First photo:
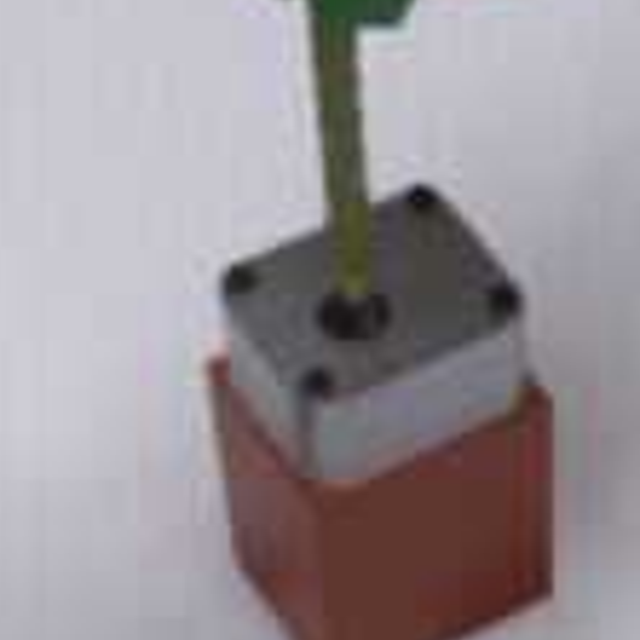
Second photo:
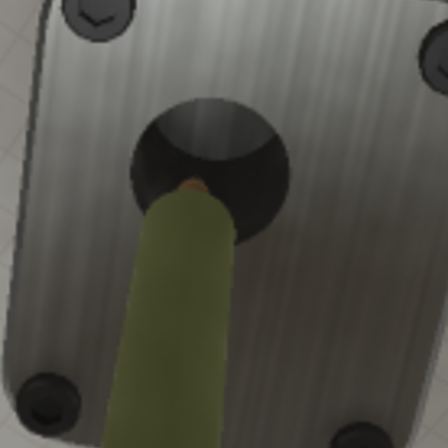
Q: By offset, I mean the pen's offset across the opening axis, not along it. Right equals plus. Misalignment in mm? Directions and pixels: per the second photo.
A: -1.4 mm
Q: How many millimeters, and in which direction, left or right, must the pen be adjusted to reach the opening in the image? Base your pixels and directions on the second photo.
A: 1.4 mm, right
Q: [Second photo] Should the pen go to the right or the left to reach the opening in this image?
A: The right
